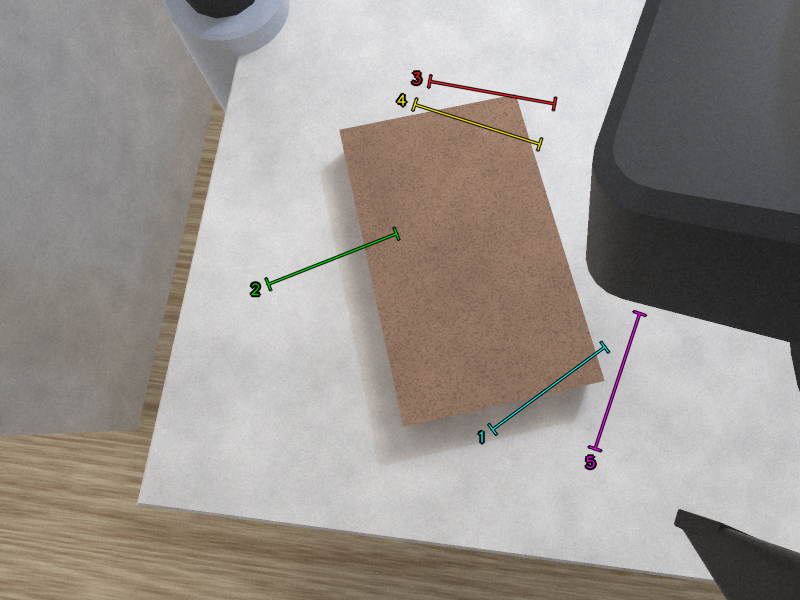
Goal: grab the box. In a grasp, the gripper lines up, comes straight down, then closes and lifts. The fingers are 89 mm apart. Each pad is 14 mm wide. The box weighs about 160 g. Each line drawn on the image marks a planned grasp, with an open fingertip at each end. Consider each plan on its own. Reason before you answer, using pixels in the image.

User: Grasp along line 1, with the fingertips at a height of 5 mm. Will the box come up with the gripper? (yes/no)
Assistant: Open fingertips: (492, 429) and (604, 347)
Way in: clear.
The fingers overlap it by 23 mm from their tips.
They meet a corner or a slope.
That's too steep for friction to hold.
Answer: no

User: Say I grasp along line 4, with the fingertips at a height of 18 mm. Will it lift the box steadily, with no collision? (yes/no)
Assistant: Open fingertips: (414, 104) and (539, 144)
Way in: clear.
The fingers overlap it by 10 mm from their tips.
They meet a corner or a slope.
That's too steep for friction to hold.
Answer: no
